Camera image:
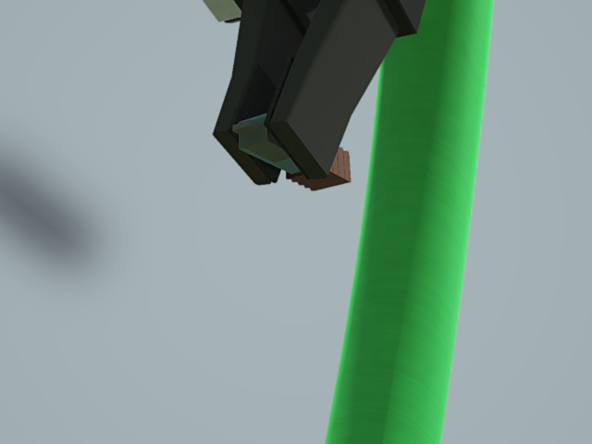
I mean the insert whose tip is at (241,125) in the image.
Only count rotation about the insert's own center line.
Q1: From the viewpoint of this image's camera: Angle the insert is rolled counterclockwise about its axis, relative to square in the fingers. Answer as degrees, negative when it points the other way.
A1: 7
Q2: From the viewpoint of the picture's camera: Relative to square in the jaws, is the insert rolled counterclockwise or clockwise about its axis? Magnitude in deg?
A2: 7° counterclockwise
